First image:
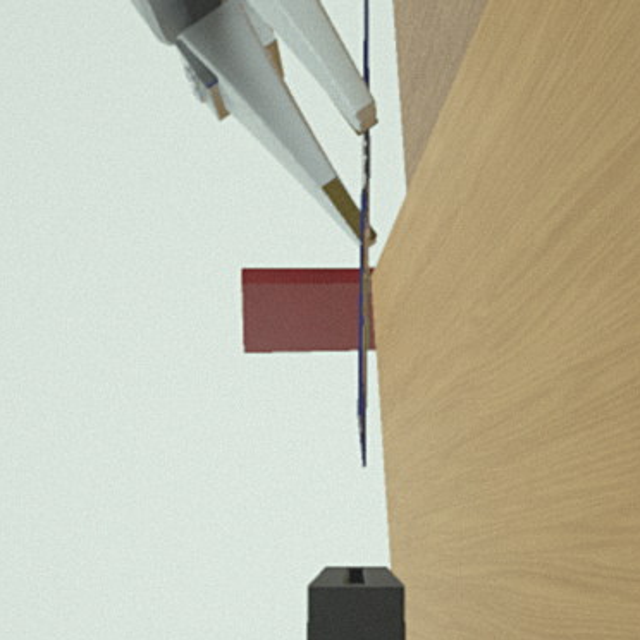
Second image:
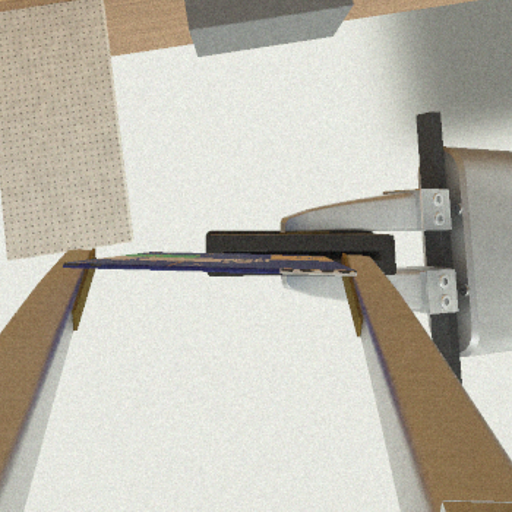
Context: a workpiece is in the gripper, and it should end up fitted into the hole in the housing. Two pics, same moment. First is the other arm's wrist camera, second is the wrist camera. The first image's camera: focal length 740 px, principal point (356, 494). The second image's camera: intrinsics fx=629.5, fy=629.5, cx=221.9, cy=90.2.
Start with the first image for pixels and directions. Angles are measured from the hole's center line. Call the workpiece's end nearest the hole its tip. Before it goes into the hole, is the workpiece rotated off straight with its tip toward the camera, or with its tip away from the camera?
It's rotated with its tip toward the camera.
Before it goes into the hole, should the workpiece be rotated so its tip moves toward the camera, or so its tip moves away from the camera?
It should be rotated so its tip moves away from the camera.
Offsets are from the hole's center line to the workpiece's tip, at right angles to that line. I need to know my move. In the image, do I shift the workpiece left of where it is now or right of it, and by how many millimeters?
Left of it, 1.2 mm
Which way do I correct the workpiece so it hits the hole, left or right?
left
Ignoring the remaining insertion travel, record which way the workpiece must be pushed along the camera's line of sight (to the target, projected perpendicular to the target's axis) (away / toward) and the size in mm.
Toward, 23.9 mm
